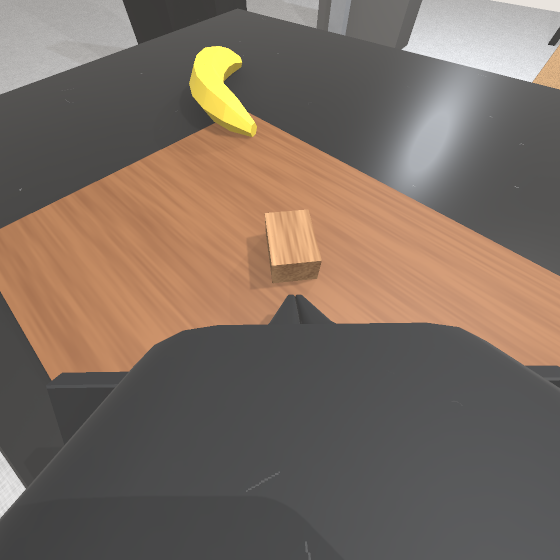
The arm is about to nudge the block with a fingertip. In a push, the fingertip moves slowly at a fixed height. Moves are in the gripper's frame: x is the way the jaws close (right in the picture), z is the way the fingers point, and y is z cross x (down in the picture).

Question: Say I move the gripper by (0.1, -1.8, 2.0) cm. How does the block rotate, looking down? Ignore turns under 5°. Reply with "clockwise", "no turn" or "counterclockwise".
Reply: no turn
